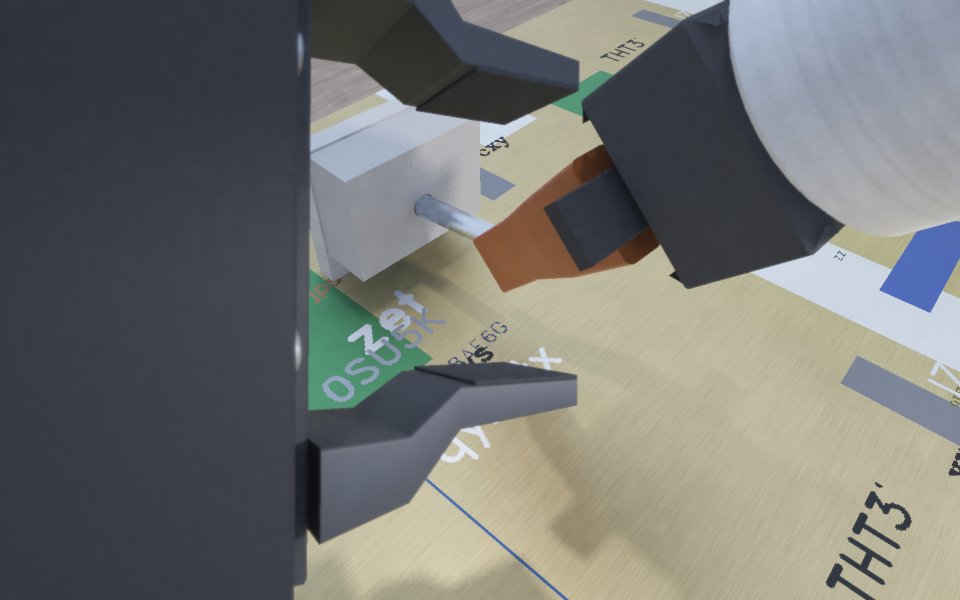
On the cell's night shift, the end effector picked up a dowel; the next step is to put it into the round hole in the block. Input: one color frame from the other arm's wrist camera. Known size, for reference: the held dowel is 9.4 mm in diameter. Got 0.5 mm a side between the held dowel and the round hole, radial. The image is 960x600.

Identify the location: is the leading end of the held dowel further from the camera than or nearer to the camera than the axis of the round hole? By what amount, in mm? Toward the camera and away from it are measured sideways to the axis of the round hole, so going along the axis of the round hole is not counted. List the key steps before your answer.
Leading end at (423, 205), round hole at (423, 205)
Gap along the axis ≈ 1.8 mm
Pushed straight in, it lands at (421, 203)
Its miss has a component of 3.3 px nearer to the camera
Scale that way ≈ 1.52 px/mm
Offset = 3.3 / 1.52 = 2.2 mm
Answer: Nearer, 2.2 mm
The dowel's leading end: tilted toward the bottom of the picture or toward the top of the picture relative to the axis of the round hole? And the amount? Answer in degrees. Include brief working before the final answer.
Leading end at (423, 205)
30 mm back along its center line: (474, 229)
If it were straight, that would be at (473, 237)
The difference has a component of 7.9 px toward the top of the picture
At about 2.54 px/mm, that's 7.9 / 2.54 = 3.1 mm
Its back end leans asin(3.1 / 30) = 6° that way, so its leading end points toward the bottom of the picture
Answer: Down, 6 deg
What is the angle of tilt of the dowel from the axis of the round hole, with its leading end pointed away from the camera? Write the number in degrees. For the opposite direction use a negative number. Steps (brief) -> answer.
Leading end at (423, 205)
30 mm back along its center line: (474, 229)
If it were straight, that would be at (473, 237)
The difference has a component of 2.9 px nearer to the camera
At about 1.42 px/mm, that's 2.9 / 1.42 = 2.0 mm
Its back end leans asin(2.0 / 30) = 4° that way, so its leading end points further from the camera
Answer: 4
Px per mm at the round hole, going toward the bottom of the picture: 2.4
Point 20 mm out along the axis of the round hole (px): (455, 226)
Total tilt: 7 deg
